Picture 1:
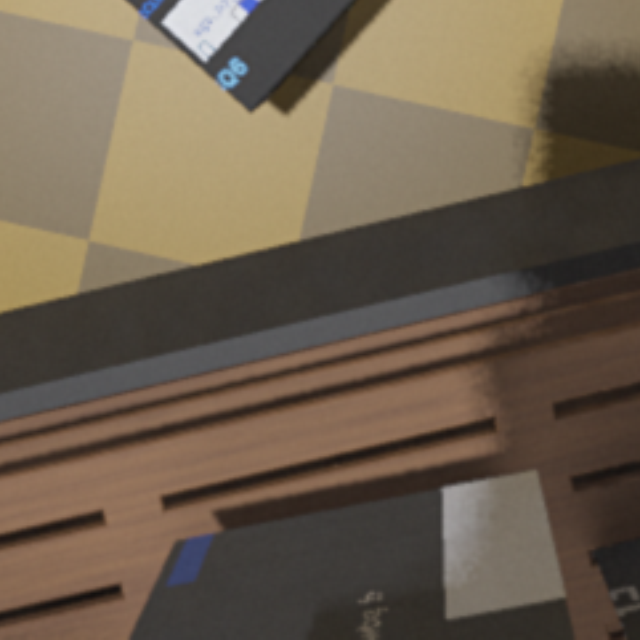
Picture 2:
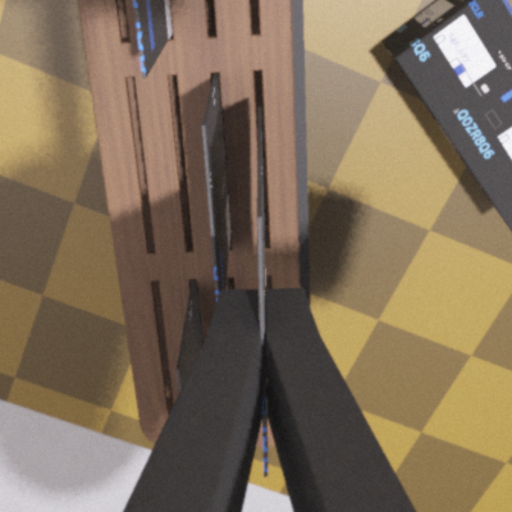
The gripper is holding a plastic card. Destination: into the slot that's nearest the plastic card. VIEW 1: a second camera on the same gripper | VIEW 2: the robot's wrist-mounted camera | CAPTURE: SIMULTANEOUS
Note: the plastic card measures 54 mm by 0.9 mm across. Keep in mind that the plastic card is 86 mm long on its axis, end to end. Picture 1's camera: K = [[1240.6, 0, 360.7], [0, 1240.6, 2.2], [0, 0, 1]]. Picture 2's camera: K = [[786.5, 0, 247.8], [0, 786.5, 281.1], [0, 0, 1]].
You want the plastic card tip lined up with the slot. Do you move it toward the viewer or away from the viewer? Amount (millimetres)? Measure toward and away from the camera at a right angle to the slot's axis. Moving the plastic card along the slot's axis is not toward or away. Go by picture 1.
1.2 mm away
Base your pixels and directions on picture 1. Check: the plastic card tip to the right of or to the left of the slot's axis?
Right
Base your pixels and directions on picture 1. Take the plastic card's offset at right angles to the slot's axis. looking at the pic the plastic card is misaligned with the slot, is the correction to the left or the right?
to the left
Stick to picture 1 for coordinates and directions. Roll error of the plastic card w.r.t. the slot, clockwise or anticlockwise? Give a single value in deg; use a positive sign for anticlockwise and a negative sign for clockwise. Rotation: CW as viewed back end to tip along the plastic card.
-1
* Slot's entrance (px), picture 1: (328, 464)
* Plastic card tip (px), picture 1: (355, 508)
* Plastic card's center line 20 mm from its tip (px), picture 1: (345, 570)
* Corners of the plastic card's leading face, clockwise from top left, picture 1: (184, 538), (526, 471), (528, 477), (185, 544)
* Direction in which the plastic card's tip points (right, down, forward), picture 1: [0.06, 0.00, 1.00]
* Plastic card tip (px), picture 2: (262, 202)
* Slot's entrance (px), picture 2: (262, 164)
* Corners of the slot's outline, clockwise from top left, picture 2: (253, 70), (262, 70), (270, 248), (262, 248)
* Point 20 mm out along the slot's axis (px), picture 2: (262, 187)
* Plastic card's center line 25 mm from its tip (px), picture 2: (262, 235)
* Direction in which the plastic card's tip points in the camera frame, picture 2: [0.01, -0.42, 0.91]
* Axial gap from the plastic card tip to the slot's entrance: 19.6 mm
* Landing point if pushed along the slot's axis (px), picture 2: (262, 179)
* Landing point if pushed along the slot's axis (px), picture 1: (357, 460)
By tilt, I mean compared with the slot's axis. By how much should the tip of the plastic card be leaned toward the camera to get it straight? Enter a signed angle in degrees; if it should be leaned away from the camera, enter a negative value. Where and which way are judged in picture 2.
2°
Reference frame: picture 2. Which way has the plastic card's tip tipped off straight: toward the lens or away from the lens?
Away from the lens, by 2°.
